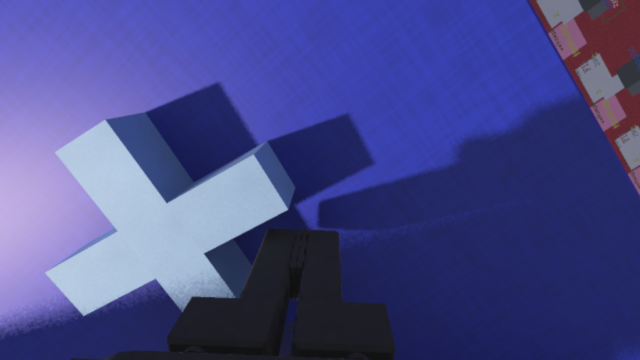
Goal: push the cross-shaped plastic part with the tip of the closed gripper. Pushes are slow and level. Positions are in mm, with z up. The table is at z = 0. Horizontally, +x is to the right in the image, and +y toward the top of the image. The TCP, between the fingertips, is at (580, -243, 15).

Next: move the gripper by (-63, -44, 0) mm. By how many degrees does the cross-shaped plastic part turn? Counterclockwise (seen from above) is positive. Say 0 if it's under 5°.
-51

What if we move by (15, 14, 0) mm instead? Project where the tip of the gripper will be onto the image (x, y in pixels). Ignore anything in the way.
(339, 213)

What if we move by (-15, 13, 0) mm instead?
(266, 213)

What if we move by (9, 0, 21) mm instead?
(322, 270)

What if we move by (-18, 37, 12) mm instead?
(249, 166)

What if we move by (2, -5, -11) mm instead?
(308, 241)
